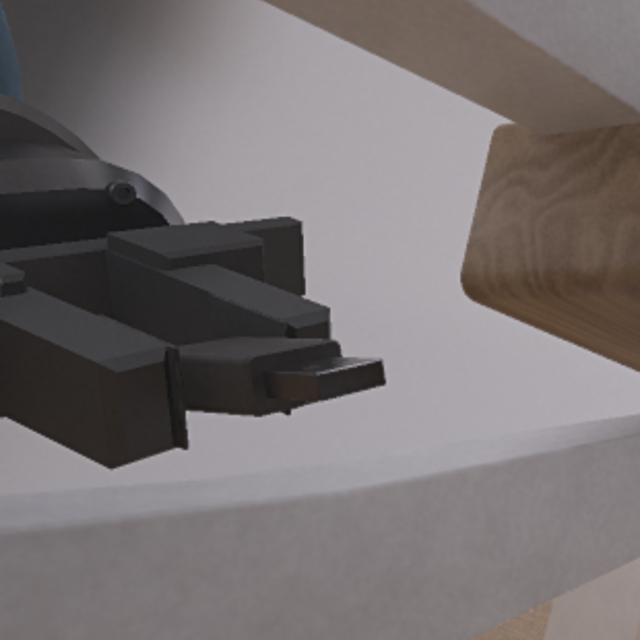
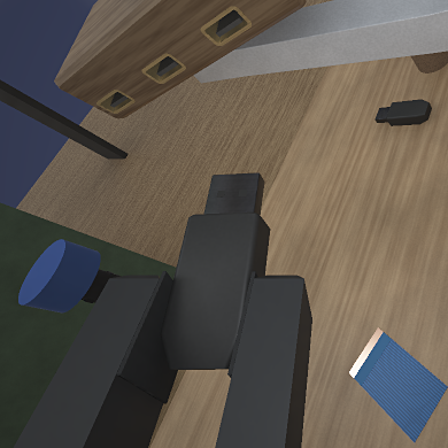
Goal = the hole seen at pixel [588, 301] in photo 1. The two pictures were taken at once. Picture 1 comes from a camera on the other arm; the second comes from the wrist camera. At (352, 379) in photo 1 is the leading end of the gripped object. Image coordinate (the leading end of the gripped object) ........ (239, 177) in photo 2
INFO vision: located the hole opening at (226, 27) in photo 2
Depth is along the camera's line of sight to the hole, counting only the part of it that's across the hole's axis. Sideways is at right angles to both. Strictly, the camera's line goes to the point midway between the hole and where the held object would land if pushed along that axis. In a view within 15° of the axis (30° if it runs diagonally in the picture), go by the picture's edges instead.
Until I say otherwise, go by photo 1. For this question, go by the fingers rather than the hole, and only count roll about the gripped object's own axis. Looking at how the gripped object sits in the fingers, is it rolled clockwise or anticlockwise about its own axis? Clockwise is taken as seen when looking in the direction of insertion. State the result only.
Anticlockwise
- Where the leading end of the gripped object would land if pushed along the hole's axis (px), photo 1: (569, 381)
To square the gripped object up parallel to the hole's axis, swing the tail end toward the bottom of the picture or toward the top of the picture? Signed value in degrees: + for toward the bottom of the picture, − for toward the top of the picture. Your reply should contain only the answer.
2
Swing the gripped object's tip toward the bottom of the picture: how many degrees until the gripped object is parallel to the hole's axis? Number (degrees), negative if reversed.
-2
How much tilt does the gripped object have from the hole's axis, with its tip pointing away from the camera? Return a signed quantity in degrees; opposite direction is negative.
1
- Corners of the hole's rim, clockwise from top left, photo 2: (203, 30), (234, 9), (248, 23), (218, 43)
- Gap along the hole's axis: 43.1 mm
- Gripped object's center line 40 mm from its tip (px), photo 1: (190, 370)
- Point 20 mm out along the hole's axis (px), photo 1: (483, 305)
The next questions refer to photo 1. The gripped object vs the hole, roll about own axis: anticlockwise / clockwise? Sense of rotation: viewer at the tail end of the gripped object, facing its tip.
Clockwise
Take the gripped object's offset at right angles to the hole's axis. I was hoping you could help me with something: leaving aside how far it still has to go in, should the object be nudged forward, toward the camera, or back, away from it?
back
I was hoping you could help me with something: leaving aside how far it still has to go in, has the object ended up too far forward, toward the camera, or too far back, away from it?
forward
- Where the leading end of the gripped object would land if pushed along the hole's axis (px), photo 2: (259, 55)
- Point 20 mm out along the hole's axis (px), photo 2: (213, 80)
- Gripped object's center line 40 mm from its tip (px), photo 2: (208, 352)
